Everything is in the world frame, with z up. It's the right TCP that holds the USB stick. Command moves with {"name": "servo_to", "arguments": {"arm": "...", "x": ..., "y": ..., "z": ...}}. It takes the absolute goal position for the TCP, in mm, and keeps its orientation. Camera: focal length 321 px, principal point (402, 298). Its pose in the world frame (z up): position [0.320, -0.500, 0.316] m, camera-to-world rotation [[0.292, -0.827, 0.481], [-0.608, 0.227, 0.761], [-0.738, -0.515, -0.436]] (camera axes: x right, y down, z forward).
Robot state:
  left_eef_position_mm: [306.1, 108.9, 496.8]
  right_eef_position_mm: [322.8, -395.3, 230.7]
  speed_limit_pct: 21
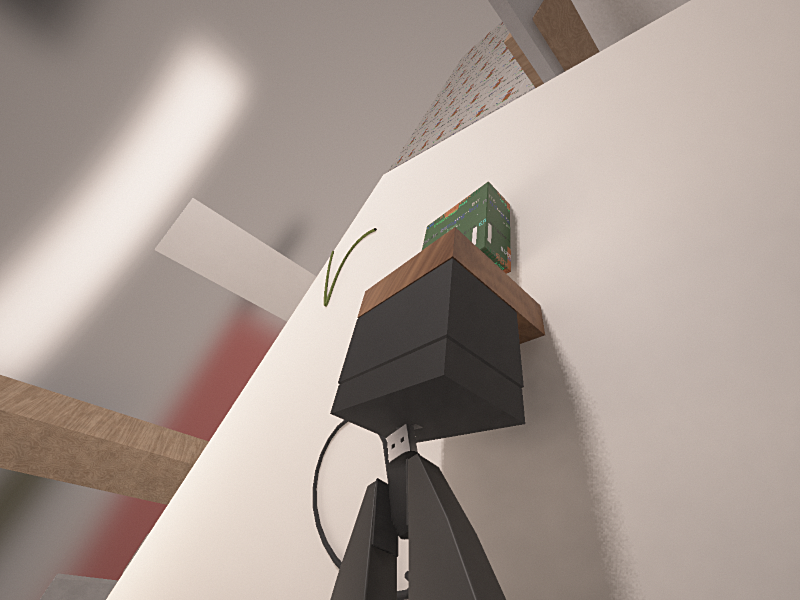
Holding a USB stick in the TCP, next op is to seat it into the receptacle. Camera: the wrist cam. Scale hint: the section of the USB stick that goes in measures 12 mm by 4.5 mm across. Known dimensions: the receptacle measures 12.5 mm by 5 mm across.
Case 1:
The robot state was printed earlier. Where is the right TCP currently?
[322.8, -395.3, 230.7]
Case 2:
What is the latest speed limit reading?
21%
